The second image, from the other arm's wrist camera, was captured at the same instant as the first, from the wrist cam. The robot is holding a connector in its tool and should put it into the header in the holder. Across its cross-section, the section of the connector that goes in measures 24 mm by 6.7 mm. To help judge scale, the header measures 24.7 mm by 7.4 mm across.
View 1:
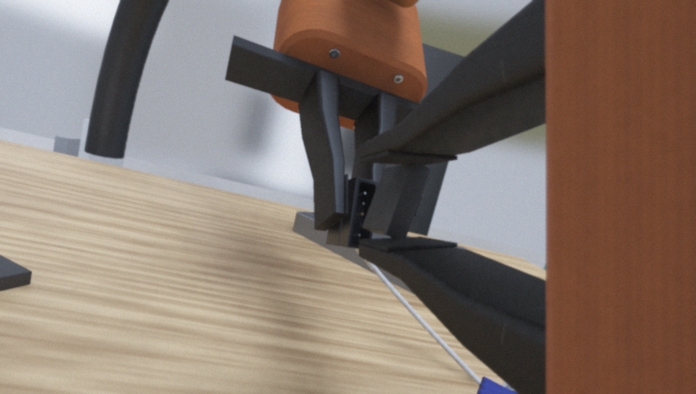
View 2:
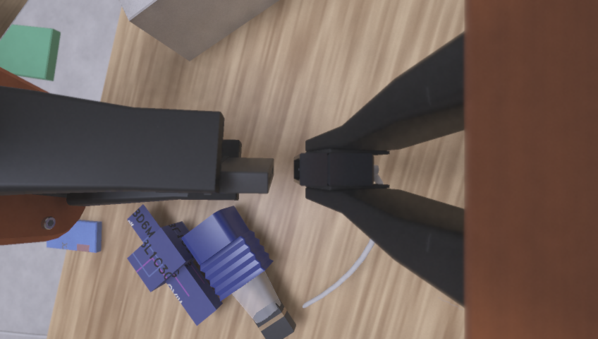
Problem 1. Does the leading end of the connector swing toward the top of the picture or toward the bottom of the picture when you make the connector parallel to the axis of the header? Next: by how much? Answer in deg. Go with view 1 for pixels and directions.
Down, 4 degrees
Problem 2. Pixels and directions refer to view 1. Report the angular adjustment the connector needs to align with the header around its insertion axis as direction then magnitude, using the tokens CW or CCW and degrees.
CCW 13
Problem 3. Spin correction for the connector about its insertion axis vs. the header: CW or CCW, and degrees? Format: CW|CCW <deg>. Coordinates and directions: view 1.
CCW 13
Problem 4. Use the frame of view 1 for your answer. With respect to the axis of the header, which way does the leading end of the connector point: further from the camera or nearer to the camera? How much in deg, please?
Further, 2 degrees
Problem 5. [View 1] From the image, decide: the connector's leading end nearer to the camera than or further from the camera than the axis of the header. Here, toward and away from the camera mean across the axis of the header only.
Further
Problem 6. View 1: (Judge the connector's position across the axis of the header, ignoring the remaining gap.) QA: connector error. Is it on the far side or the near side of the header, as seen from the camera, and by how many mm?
Far side, 2.8 mm
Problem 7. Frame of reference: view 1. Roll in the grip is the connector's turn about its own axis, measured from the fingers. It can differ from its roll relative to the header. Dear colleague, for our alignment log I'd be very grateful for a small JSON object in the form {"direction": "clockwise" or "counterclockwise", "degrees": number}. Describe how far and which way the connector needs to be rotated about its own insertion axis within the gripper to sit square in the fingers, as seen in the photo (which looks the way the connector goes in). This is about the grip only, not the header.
{"direction": "counterclockwise", "degrees": 23}
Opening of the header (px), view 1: [364, 213]
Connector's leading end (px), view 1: [380, 200]
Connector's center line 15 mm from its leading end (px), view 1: [402, 200]
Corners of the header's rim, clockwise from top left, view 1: [359, 181], [376, 184], [368, 246], [351, 244]
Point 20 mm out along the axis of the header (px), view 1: [391, 212]
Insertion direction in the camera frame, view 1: [-0.42, 0.08, 0.91]
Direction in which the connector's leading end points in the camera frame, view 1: [-0.39, 0.01, 0.92]
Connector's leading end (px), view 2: [271, 174]
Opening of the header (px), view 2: [296, 169]
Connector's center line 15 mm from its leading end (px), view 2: [227, 173]
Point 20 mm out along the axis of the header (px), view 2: [239, 169]
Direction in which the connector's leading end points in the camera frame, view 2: [1.00, 0.02, 0.02]
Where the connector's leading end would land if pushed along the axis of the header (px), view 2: [297, 174]
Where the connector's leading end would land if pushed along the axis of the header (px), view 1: [369, 201]
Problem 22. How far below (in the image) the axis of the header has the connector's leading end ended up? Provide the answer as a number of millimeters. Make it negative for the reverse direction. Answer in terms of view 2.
1.6
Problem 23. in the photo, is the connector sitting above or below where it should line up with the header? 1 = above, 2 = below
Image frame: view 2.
2
